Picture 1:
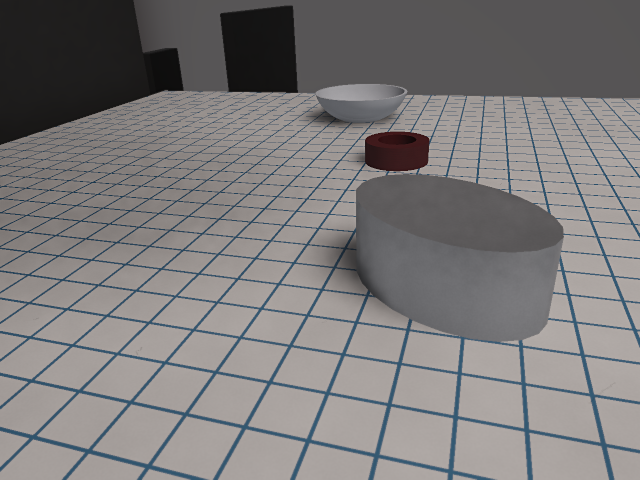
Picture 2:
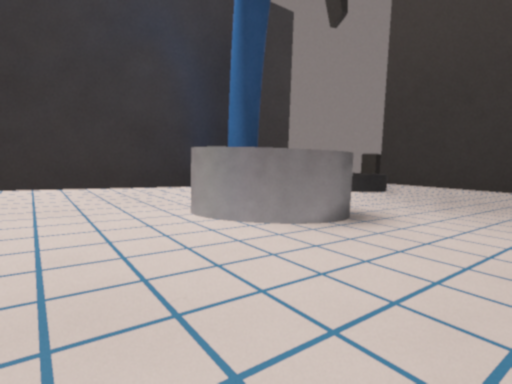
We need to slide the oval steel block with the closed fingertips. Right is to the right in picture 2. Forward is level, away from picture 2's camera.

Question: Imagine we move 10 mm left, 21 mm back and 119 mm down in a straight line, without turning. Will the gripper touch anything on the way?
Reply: Yes
